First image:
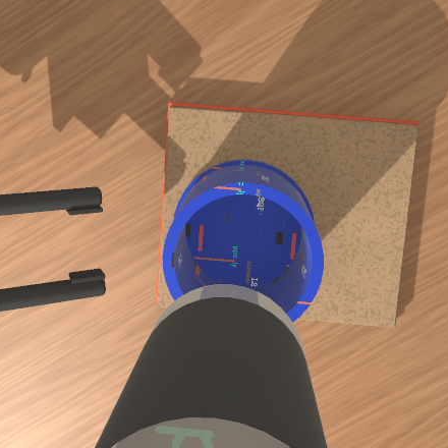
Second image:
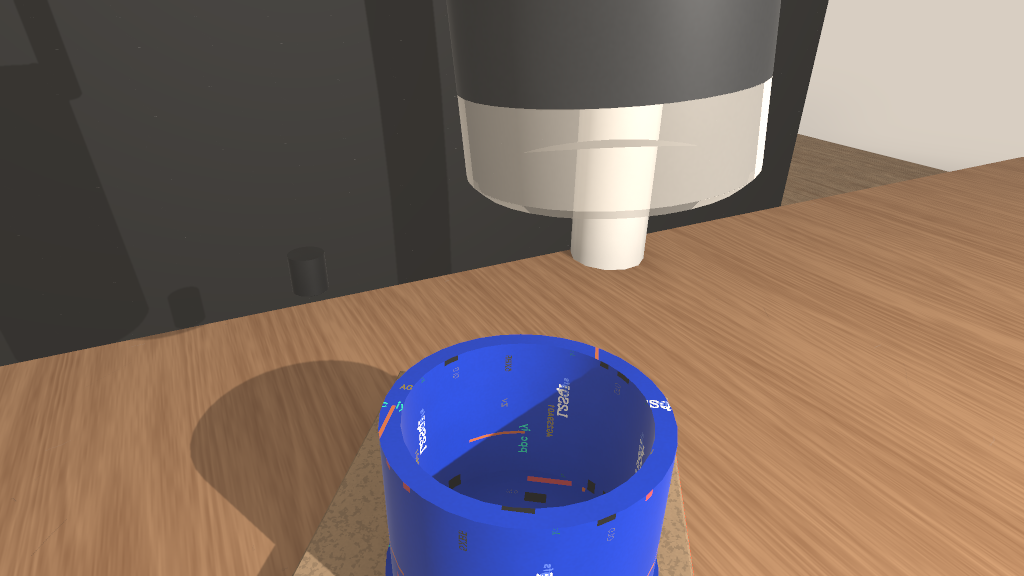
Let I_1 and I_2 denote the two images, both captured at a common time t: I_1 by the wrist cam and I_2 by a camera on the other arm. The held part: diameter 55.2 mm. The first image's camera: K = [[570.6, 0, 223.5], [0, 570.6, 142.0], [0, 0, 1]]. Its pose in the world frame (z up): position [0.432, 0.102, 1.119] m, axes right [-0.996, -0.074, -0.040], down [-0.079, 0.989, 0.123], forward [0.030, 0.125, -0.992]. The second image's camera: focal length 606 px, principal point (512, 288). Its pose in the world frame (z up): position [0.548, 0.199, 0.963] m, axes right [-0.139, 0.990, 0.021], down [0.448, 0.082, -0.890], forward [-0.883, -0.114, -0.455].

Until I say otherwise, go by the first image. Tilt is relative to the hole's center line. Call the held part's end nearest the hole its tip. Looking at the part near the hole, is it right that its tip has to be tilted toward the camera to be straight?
Yes
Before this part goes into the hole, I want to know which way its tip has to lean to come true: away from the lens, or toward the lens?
Toward the lens
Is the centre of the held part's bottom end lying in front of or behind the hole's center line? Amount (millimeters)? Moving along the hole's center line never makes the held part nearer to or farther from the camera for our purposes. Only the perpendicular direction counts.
behind, 14.2 mm
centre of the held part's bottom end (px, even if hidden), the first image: (224, 360)
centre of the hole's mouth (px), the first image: (242, 262)
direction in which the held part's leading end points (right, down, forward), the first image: [0.04, -0.02, 1.00]
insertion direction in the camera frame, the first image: [0.04, -0.12, 0.99]
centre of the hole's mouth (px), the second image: (527, 410)
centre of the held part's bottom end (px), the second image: (608, 171)
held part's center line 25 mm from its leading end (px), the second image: (608, 33)
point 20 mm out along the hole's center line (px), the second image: (530, 343)
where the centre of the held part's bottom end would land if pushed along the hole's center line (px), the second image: (584, 429)
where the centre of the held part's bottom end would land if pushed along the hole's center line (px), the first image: (230, 291)
